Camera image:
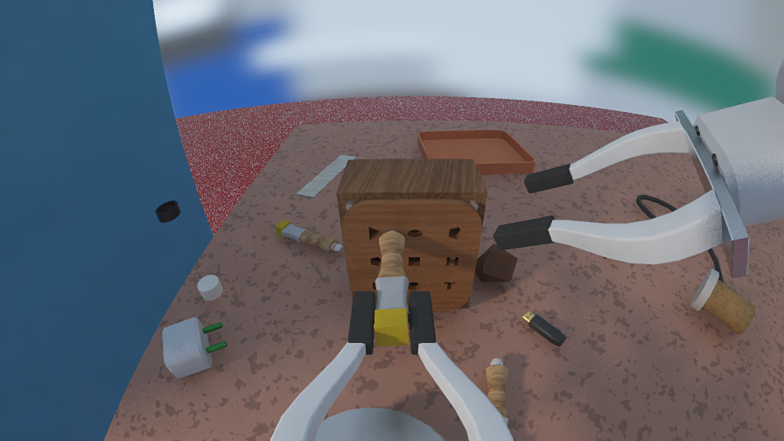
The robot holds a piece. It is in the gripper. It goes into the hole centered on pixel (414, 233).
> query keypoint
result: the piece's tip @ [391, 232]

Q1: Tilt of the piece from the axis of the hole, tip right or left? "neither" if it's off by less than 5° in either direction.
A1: neither

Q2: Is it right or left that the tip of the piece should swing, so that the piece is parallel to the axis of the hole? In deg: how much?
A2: 2° right

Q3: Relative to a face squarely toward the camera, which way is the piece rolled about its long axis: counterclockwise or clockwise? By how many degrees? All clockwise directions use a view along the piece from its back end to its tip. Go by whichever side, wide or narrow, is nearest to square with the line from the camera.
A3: 4° counterclockwise

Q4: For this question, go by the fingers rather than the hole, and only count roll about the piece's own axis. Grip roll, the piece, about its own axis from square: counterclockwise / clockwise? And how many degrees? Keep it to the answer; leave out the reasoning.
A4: 4° counterclockwise

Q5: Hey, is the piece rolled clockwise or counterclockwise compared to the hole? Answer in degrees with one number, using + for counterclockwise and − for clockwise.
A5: 3

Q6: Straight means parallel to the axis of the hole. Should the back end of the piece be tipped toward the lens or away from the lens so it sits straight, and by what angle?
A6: Away from the lens, 4°

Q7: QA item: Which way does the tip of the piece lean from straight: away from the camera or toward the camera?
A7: The tip leans 4° away from the camera.

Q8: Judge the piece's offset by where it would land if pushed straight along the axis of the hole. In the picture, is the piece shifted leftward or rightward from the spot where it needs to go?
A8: It's shifted leftward.

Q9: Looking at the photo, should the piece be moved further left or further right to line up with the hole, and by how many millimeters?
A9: Further right, 13.2 mm

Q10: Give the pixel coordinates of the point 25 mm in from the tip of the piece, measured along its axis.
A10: [391, 259]

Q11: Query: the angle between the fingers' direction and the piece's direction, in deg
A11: 0

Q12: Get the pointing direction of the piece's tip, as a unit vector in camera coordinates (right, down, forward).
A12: [0.00, -0.52, 0.85]

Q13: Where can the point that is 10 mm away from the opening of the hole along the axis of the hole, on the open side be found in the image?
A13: [415, 244]

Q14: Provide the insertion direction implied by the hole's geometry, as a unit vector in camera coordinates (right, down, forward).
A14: [0.04, -0.58, 0.82]

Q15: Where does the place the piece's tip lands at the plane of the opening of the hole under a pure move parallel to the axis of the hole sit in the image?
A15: [392, 232]

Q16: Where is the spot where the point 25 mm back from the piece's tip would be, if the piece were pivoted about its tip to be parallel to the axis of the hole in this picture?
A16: [390, 262]
